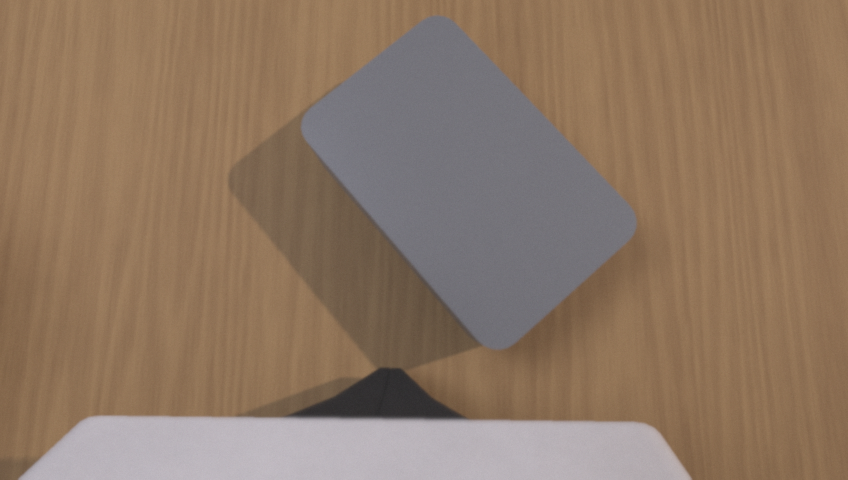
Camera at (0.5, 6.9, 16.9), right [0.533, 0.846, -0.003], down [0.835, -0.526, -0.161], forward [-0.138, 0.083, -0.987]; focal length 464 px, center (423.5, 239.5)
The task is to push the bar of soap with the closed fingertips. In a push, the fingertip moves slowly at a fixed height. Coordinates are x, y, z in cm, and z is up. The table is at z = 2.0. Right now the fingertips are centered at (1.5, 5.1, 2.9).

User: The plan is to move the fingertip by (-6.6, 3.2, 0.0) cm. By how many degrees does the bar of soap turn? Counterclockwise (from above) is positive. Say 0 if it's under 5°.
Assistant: -22
